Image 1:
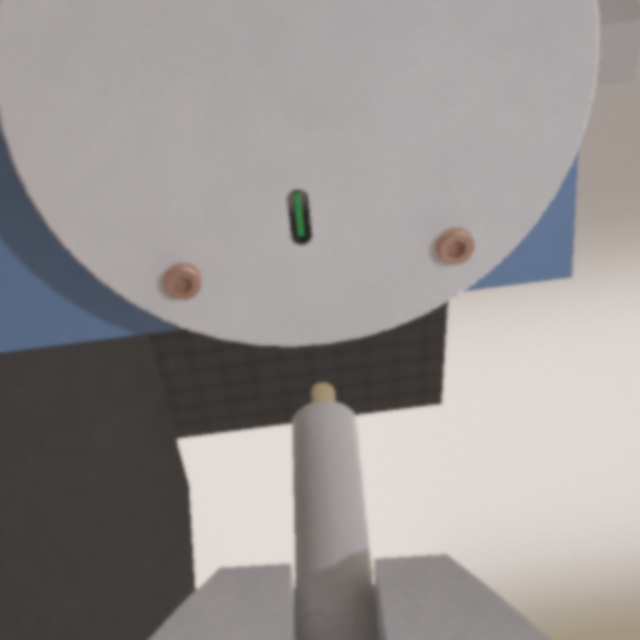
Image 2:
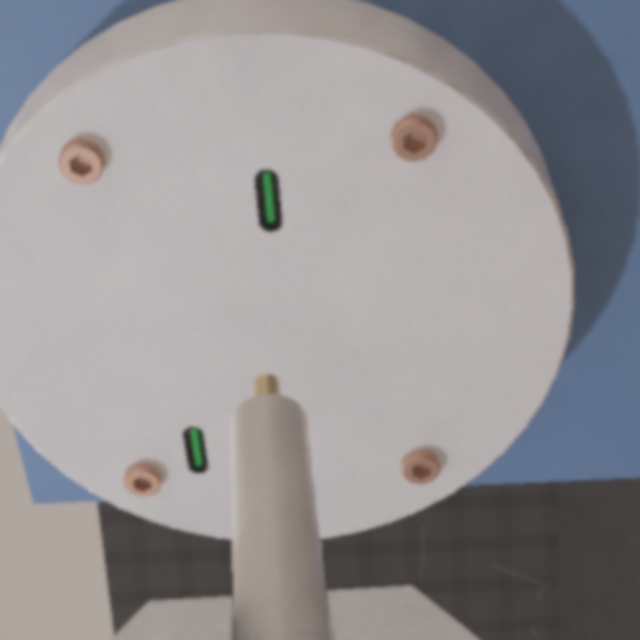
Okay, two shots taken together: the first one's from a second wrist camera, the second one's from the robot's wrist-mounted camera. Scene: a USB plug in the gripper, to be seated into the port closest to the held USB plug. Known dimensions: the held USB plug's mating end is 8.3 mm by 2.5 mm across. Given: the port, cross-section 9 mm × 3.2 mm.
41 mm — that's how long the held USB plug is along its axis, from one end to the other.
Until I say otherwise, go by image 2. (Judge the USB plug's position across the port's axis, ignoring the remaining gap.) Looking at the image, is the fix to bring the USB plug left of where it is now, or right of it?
The fix is to bring it left.

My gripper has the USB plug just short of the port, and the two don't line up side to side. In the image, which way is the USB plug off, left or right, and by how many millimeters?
Right, 1 mm

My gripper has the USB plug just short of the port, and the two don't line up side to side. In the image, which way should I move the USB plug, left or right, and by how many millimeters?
Left, 1 mm

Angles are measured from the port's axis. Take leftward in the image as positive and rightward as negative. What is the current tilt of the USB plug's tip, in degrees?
4°

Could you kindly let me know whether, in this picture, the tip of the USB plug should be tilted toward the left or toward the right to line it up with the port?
The tip should be tilted toward the right.

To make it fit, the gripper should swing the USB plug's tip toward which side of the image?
Right

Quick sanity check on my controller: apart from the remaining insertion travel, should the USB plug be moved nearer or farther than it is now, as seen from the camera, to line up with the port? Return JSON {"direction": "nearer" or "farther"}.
{"direction": "farther"}

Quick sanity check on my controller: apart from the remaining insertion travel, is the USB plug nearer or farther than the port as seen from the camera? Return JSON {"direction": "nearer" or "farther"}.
{"direction": "nearer"}

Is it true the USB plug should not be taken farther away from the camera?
No
